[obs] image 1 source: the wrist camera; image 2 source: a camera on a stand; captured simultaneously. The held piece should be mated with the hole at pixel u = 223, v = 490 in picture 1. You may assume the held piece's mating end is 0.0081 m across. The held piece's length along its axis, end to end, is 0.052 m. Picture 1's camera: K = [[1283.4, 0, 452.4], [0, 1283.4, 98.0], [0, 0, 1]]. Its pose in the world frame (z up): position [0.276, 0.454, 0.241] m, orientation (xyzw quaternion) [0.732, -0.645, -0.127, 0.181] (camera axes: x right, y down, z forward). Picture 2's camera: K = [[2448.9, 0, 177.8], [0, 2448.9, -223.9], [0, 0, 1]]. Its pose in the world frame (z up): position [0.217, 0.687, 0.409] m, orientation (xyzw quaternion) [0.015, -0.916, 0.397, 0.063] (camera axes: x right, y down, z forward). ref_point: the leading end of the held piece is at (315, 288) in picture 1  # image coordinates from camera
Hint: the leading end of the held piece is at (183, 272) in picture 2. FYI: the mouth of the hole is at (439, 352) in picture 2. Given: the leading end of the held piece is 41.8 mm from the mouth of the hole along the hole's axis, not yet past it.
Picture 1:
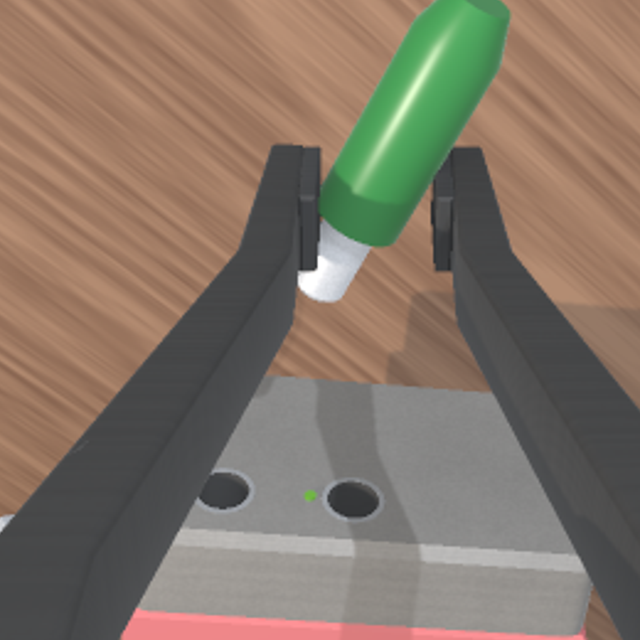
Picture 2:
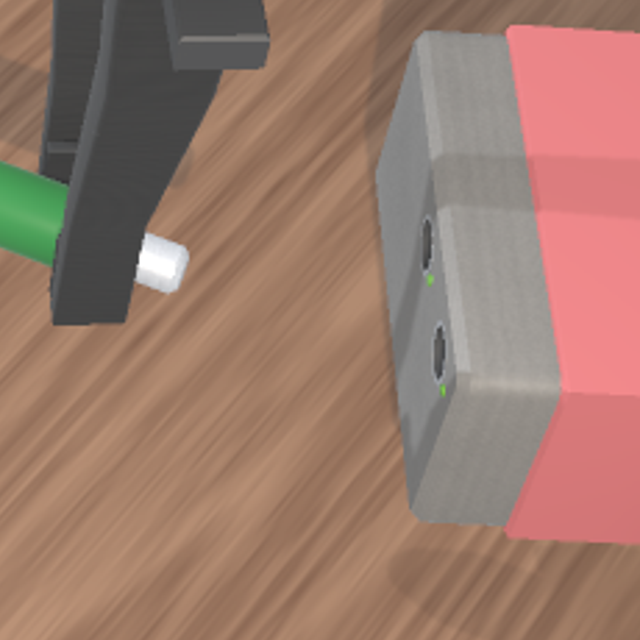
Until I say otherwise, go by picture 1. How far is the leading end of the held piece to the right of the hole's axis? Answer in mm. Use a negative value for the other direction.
+11.2
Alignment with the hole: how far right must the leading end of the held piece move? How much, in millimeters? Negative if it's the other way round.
-11.2
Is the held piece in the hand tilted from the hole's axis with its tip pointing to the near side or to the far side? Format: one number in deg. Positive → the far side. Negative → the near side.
+2
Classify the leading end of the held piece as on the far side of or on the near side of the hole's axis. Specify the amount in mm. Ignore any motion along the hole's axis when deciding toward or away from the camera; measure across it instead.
Near side, 2.4 mm
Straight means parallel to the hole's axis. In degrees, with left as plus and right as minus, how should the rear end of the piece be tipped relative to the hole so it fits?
+20°
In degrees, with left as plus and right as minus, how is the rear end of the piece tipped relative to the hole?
-20°
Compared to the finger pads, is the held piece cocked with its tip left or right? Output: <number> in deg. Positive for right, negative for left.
-26
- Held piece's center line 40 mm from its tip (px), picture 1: (441, 70)
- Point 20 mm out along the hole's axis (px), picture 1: (230, 391)
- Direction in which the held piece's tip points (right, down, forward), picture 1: [-0.47, 0.80, 0.37]
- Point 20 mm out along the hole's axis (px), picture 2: (317, 346)
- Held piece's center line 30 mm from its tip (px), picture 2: (12, 208)
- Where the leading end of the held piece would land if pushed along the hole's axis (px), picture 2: (435, 287)
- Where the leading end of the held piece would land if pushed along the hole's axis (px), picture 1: (291, 504)
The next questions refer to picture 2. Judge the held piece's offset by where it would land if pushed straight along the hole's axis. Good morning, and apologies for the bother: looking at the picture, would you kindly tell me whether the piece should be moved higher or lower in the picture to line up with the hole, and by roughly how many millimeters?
Lower, by 10.4 mm
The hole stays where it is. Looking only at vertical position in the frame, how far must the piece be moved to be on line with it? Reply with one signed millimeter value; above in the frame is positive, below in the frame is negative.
-10.4 mm
